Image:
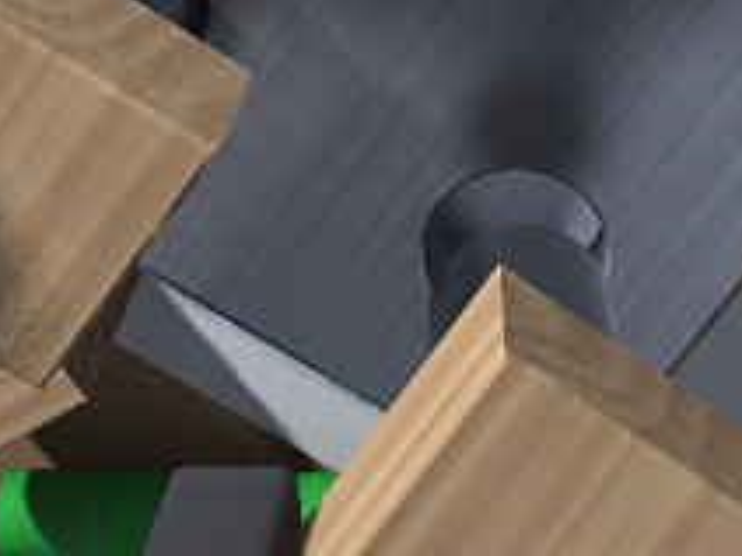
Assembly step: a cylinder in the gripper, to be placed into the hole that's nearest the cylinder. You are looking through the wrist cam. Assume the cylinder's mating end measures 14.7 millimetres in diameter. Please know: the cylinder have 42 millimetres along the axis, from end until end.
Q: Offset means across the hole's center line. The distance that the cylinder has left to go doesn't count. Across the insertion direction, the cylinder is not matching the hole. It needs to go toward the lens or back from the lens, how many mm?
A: Back from the lens, 4 mm.
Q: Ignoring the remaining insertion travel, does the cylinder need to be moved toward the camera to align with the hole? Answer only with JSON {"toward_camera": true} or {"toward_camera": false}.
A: {"toward_camera": false}
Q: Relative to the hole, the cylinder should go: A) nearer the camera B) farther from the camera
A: B
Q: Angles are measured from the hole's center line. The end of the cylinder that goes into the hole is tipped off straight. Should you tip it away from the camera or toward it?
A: toward
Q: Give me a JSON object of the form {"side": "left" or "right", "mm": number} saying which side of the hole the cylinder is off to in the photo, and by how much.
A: {"side": "right", "mm": 1}
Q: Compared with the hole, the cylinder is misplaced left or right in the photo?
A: Right
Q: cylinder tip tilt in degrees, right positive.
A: -4
